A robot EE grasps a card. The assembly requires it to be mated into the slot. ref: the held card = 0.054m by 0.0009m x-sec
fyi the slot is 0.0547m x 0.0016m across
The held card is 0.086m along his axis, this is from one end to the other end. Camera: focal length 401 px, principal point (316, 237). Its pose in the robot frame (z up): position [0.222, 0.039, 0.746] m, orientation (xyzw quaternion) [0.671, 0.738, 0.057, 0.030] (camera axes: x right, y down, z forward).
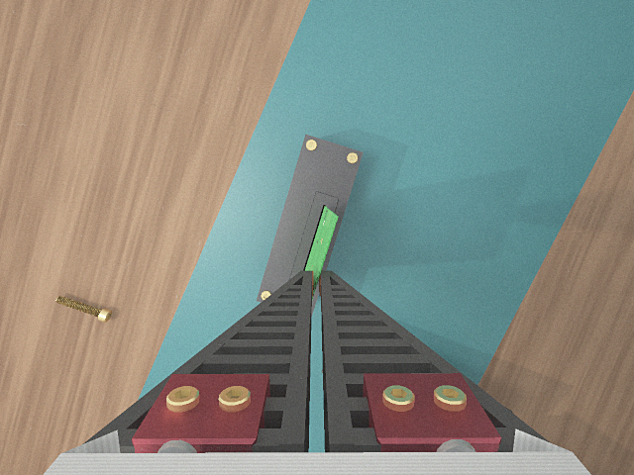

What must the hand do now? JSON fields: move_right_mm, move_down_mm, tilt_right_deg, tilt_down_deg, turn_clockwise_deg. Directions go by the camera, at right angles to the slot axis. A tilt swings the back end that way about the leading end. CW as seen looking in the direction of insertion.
{"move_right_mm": 0.0, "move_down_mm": 0.0, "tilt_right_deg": 0, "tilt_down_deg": 0, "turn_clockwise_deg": 0}

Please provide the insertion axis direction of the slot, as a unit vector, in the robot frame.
[0.00, 0.00, -1.00]

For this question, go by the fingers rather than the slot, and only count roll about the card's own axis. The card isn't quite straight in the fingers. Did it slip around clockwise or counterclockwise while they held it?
It slipped around clockwise, 17 degrees.

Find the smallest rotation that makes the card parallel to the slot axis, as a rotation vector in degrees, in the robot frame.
[0, 0, 0]

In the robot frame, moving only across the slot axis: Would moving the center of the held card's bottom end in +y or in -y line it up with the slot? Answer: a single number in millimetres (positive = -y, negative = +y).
0.0
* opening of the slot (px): (311, 246)
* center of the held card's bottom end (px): (312, 248)
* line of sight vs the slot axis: 8 degrees
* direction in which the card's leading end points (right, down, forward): [-0.03, -0.12, 0.99]

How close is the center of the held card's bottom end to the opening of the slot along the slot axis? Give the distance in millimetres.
Unclear when looking along the axis: about 0 to 21 mm. A side view would settle it.
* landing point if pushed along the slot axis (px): (311, 246)
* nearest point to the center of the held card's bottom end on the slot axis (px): (312, 248)
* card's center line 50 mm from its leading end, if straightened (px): (314, 264)
